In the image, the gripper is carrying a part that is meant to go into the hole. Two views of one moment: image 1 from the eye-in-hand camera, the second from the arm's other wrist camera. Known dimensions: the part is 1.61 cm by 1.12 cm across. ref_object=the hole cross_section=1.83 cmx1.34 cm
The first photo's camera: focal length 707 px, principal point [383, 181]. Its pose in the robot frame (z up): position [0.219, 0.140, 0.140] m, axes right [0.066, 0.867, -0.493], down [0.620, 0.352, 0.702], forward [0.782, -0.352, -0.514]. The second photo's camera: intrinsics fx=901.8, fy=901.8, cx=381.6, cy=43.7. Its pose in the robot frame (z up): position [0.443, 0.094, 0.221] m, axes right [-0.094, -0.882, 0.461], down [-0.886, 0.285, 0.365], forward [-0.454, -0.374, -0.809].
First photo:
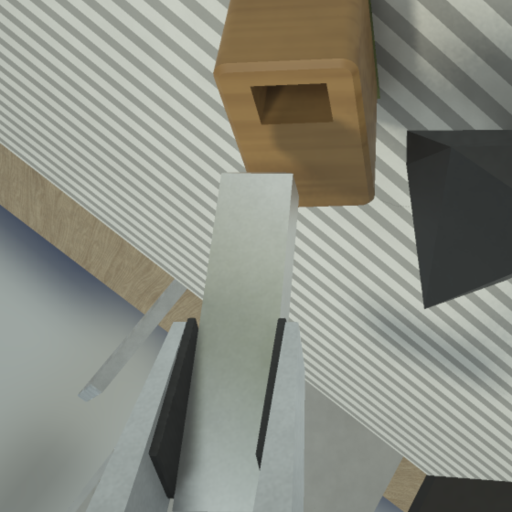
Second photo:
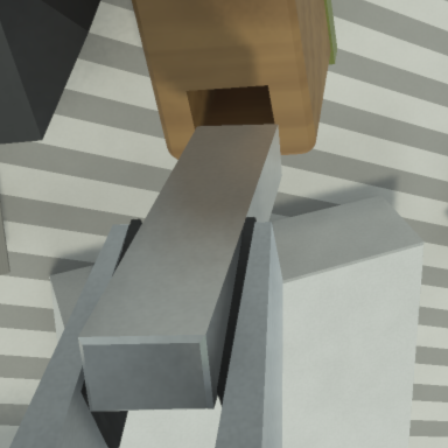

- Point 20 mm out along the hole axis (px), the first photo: [284, 167]
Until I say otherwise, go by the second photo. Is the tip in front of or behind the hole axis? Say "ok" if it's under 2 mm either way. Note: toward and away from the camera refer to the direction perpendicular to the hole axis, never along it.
In front
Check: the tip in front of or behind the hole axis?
In front
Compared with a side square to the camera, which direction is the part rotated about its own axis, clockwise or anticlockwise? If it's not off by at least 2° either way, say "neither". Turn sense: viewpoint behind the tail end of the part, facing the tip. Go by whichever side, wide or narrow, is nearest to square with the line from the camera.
Anticlockwise
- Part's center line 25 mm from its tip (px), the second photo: [215, 208]
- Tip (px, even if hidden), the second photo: [240, 149]
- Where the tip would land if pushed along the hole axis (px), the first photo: [271, 117]
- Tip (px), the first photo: [261, 182]
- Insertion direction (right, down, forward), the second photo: [0.02, -0.46, 0.89]
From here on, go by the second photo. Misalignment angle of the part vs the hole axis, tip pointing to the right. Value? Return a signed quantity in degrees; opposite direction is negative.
3
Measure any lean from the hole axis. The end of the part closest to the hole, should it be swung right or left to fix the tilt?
It should be swung left.
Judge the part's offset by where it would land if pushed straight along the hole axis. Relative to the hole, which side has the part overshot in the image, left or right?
Right
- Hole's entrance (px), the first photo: [292, 104]
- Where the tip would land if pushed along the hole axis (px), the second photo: [256, 96]
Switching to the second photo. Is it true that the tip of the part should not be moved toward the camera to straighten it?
No
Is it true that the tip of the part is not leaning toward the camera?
Yes
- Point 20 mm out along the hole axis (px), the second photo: [215, 165]
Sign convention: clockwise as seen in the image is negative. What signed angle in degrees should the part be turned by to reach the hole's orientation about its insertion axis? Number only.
3
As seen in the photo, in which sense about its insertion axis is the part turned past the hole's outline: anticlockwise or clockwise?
clockwise
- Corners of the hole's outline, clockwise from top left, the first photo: [249, 86], [326, 83], [333, 122], [261, 124]
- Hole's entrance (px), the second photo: [232, 114]
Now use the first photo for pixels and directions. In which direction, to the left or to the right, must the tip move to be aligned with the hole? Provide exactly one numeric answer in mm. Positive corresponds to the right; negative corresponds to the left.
4.7
